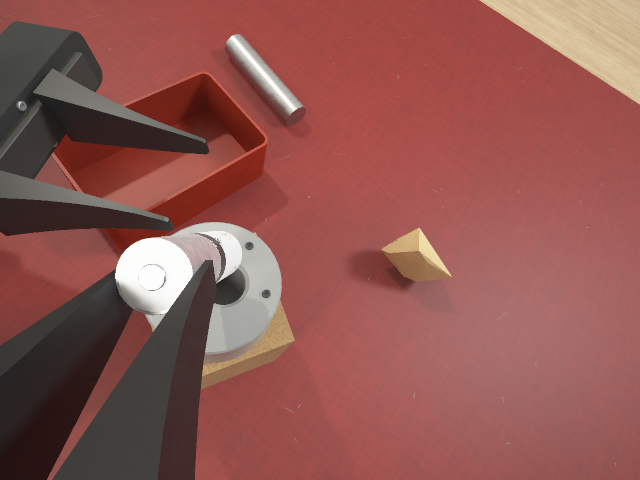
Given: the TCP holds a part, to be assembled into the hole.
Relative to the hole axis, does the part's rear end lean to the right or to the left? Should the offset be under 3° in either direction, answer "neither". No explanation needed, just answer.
Left
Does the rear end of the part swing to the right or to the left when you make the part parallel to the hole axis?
Right
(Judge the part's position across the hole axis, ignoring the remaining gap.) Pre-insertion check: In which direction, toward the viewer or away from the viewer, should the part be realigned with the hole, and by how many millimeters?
Toward the viewer, 6.0 mm
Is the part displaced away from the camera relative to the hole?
Yes
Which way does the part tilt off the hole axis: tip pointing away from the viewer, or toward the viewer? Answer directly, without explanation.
Away
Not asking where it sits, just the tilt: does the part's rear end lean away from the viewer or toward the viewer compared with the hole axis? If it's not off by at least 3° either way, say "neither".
Toward
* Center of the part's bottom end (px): (218,254)
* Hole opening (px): (224,282)
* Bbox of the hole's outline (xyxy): [202, 262, 245, 303]
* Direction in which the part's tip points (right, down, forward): [0.00, -0.03, 1.00]
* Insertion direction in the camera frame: [-0.21, 0.41, 0.89]
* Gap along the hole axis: 25.5 mm
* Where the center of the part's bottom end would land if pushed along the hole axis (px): (219,271)
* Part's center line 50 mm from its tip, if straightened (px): (216,200)
